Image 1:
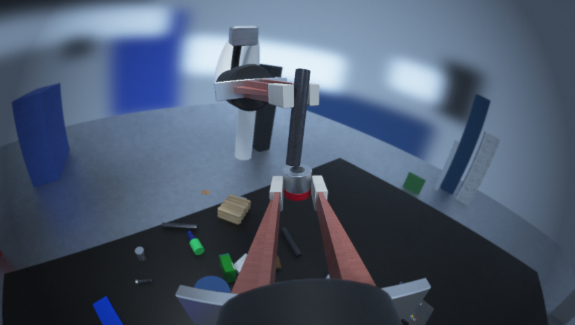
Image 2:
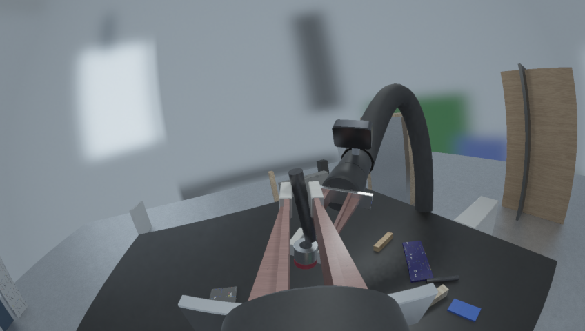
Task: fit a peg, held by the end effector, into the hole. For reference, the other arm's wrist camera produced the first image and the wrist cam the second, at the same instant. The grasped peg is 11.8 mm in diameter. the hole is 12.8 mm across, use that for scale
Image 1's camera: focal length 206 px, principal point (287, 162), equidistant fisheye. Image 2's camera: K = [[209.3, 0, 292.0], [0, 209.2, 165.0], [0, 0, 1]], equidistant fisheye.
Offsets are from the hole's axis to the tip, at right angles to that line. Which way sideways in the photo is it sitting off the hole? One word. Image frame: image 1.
left

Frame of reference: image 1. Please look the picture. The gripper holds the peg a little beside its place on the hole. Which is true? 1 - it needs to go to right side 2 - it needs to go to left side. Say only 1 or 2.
1

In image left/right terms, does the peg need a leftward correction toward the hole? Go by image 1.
No

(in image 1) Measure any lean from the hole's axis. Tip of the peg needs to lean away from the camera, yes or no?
Yes

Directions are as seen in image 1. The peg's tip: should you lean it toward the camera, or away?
away

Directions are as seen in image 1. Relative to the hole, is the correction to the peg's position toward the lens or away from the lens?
Away from the lens

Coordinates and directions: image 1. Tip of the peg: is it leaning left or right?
Left.
